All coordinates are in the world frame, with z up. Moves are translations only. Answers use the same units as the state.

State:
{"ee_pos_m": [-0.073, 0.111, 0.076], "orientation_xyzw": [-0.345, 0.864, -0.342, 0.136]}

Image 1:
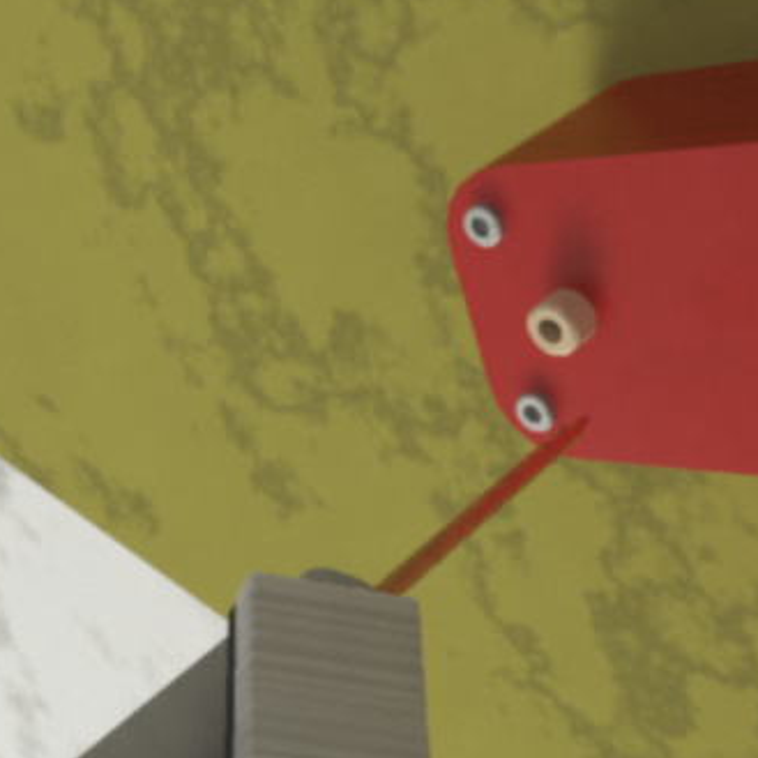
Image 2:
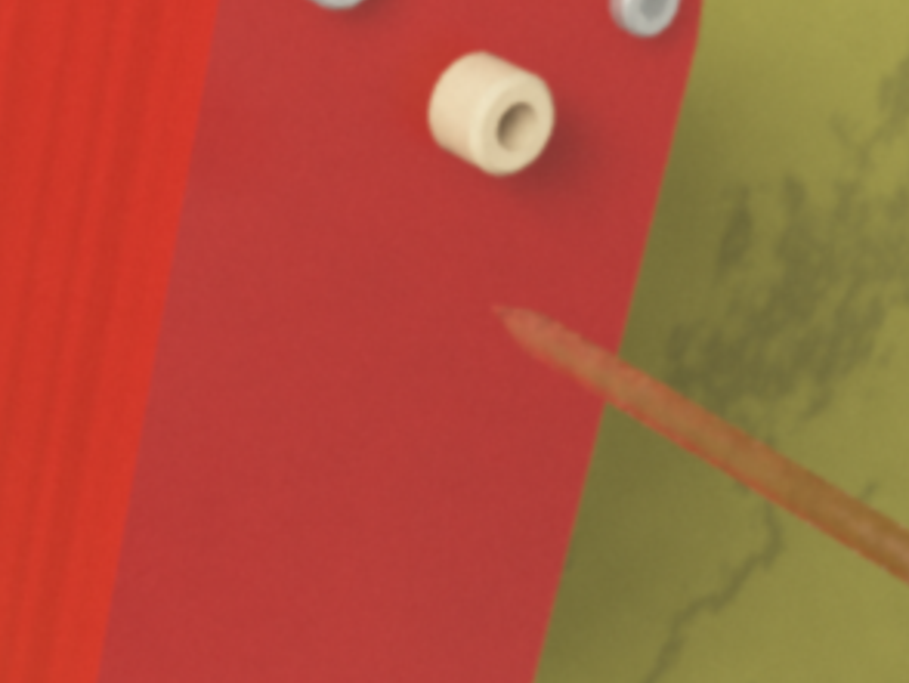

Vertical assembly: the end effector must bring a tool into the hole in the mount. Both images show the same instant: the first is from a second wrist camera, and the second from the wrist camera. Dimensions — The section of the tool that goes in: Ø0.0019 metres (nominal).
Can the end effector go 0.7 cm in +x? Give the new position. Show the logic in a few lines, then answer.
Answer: Now at [-0.073, 0.111, 0.076]
Move by [0.007, 0.000, 0.000]
x: -0.073 + 0.007 = -0.066
y: 0.111 + 0.000 = 0.111
z: 0.076 + 0.000 = 0.076
So: [-0.066, 0.111, 0.076]

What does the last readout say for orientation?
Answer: [-0.345, 0.864, -0.342, 0.136]
